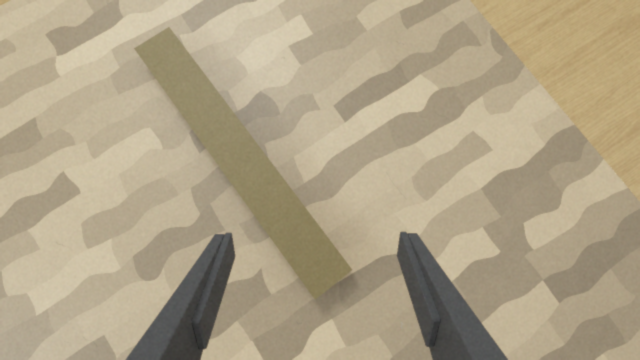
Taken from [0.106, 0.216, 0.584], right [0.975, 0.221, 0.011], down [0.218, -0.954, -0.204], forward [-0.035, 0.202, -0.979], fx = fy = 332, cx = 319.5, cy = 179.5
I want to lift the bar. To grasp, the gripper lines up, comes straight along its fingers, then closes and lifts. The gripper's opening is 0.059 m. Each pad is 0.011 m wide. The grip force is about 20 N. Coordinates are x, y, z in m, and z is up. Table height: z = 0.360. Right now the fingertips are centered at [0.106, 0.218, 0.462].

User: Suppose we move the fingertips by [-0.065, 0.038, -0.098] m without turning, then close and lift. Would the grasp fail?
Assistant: Yes.
